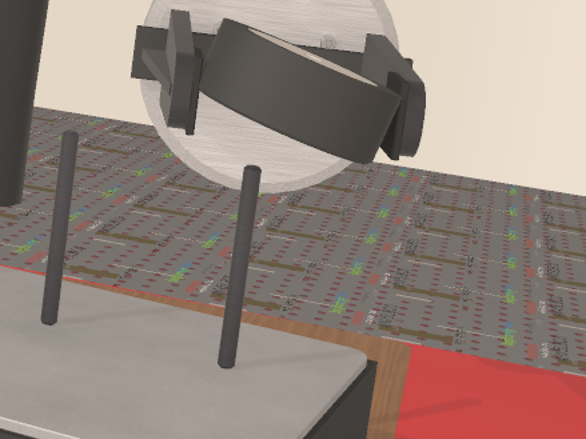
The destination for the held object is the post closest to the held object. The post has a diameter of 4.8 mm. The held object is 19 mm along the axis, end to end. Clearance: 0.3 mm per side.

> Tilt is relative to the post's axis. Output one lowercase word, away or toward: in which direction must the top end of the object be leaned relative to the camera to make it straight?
toward

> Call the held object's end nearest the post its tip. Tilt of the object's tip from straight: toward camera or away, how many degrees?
Toward, 3°

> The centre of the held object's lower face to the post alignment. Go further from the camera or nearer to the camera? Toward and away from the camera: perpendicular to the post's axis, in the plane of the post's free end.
Further

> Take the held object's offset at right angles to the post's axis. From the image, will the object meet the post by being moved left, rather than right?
Yes

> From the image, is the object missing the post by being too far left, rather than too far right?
No

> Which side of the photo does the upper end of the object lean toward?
The right.

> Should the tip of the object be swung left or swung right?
It should be swung right.
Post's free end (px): (253, 166)
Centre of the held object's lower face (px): (282, 124)
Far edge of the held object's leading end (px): (281, 114)
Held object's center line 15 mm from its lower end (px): (305, 71)
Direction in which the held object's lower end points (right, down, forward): [-0.40, 0.91, 0.12]
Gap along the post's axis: 12.5 mm
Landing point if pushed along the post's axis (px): (275, 171)
